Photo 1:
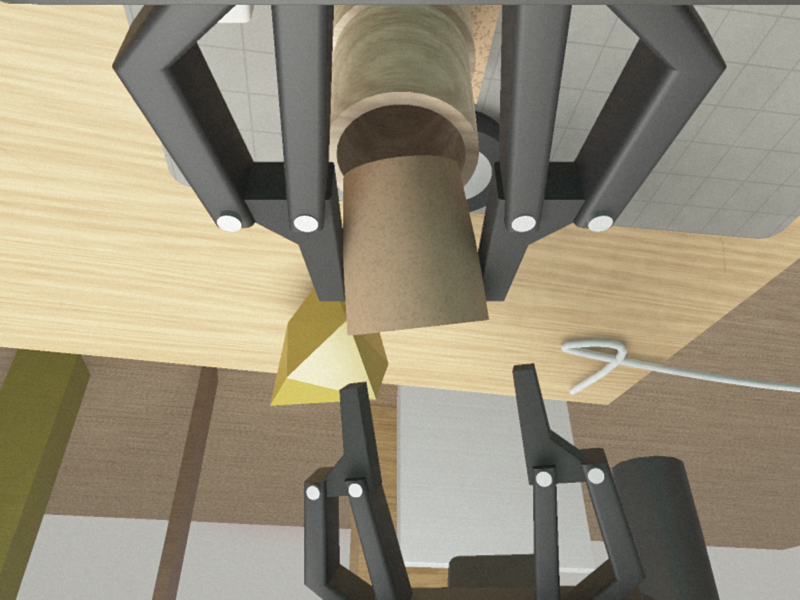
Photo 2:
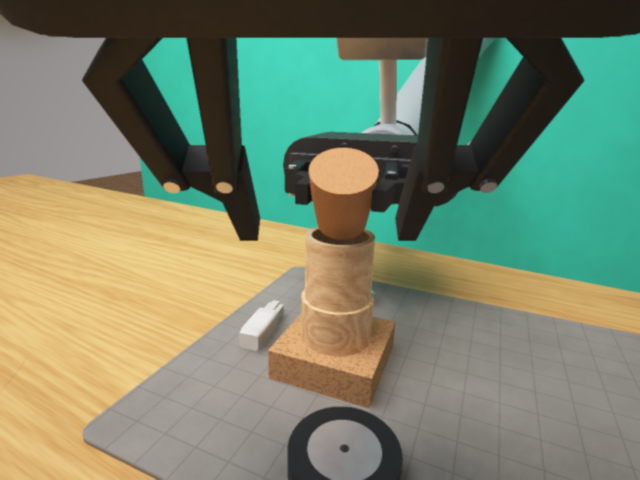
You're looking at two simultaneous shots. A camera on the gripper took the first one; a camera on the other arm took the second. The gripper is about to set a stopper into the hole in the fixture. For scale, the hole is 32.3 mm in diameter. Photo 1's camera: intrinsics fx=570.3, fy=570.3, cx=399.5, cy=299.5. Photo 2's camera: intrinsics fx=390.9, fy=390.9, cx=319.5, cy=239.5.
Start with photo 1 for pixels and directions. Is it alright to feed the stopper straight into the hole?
No. Tilt the stopper's back end 6° left and 31° towards the camera, pivoting on its leading end. Shift the stopper 2.2 mm away from the camera. Then guide it straight in.
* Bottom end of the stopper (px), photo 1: [401, 173]
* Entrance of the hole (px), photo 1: [401, 158]
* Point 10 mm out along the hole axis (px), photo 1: [401, 187]
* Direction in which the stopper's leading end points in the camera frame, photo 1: [-0.11, -0.99, 0.05]
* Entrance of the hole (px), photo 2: [340, 235]
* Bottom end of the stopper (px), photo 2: [341, 220]
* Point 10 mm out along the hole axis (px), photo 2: [341, 217]
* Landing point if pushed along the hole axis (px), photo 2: [341, 233]
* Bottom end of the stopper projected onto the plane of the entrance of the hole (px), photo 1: [400, 151]
